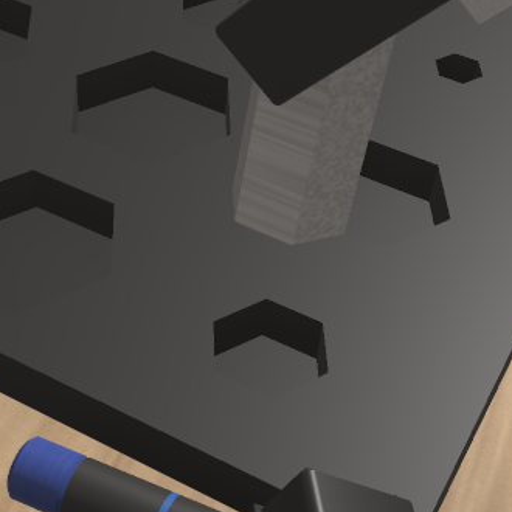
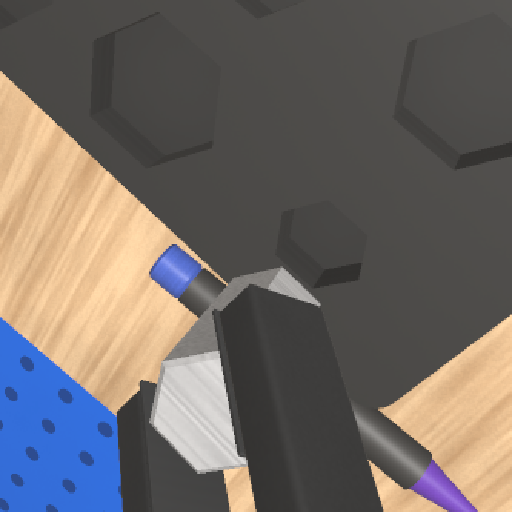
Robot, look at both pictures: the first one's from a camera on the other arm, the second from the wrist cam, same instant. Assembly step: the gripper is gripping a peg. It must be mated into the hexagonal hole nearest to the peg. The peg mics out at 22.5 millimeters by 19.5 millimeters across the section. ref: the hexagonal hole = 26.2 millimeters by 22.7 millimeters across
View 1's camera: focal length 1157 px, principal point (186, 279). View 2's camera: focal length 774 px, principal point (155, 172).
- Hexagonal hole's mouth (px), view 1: (269, 346)
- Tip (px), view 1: (286, 214)
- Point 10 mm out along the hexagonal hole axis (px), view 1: (273, 314)
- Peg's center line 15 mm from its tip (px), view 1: (302, 141)
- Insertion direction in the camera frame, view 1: [-0.03, 0.68, 0.73]
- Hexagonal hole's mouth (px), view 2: (320, 245)
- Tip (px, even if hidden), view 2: (271, 312)
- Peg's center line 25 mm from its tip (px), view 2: (246, 355)
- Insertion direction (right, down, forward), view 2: [0.46, -0.32, 0.83]
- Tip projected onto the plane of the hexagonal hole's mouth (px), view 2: (320, 245)
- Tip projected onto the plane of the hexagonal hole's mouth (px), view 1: (270, 346)
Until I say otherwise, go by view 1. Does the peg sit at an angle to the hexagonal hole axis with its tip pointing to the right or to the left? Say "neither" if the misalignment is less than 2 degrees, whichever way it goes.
Left
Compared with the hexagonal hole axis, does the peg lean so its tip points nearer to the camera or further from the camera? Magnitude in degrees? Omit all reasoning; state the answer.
13 degrees nearer
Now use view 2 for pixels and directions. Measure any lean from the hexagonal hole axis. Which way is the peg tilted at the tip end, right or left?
Left
